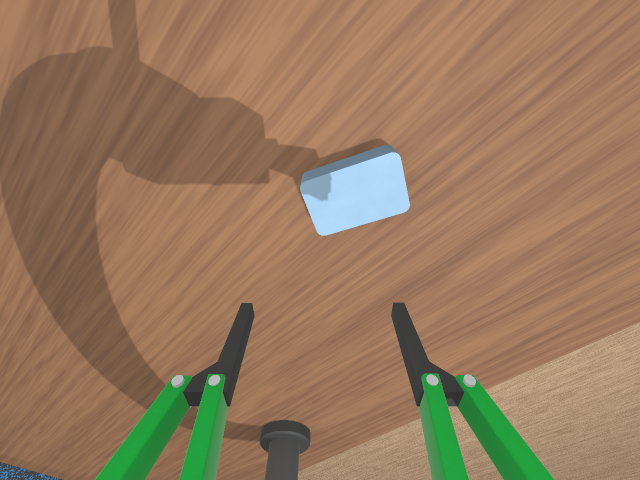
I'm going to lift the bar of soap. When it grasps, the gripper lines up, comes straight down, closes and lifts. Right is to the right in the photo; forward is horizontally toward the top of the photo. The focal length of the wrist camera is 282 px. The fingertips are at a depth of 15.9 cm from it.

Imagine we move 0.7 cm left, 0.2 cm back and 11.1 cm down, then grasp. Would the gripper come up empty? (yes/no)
yes

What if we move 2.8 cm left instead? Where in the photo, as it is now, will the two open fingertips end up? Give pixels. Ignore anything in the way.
[203, 309] and [341, 309]

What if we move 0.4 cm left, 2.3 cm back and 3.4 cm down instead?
[261, 297] and [371, 297]
